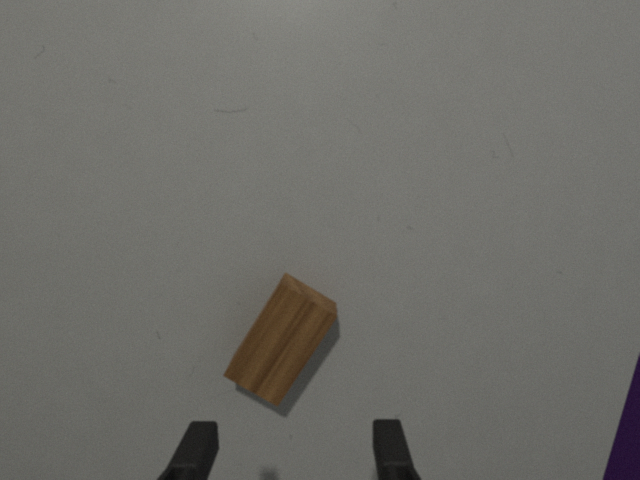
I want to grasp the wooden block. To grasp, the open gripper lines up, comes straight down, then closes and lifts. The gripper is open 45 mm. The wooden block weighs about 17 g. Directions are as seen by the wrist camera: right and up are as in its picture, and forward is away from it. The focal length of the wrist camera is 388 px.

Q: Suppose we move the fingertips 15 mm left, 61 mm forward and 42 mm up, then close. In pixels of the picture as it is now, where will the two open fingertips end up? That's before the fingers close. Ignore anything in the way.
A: (221, 274) and (320, 272)

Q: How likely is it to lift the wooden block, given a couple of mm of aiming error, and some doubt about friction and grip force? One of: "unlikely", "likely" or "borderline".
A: unlikely
